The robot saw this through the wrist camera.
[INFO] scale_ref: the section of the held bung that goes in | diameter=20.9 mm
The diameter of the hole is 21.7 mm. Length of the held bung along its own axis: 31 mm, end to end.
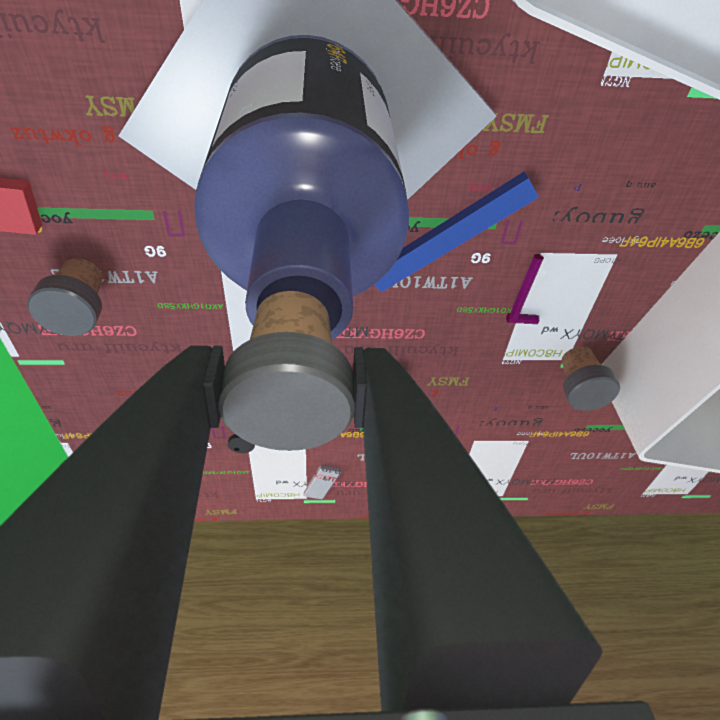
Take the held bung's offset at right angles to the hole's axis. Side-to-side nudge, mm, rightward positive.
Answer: 1.7 mm
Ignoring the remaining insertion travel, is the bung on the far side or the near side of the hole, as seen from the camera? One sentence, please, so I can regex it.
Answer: It is on the far side.
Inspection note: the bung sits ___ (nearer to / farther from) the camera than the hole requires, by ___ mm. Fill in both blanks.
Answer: Farther from, 2.3 mm
